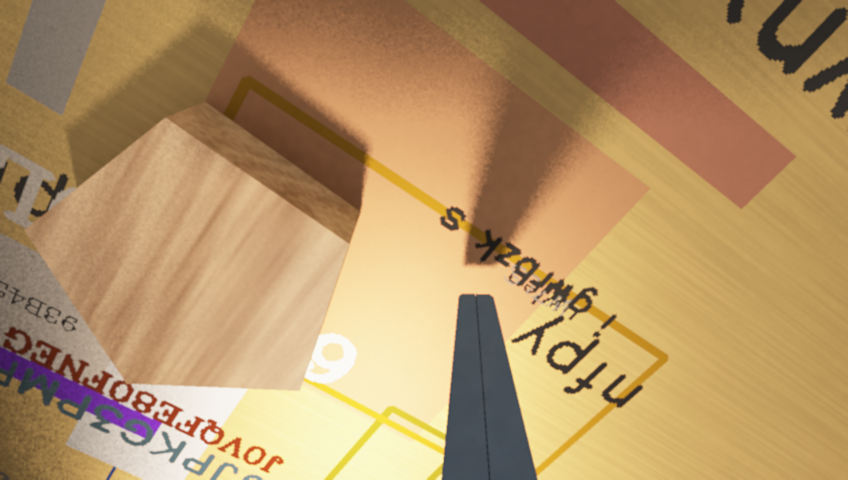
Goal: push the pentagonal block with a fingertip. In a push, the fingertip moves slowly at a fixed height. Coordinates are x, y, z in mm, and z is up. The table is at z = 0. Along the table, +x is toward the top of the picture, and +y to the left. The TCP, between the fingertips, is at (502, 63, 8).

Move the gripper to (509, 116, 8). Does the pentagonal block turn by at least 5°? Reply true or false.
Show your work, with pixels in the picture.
The push goes from (474, 300) to (235, 269).
In the picture, it goes mostly left.
The center of mass is at (211, 264).
The push's line passes through the center of mass.
Pushing left, through the center of mass, slides it with almost no turn.
Answer: false

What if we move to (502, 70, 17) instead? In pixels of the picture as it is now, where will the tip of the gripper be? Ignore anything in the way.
(447, 323)
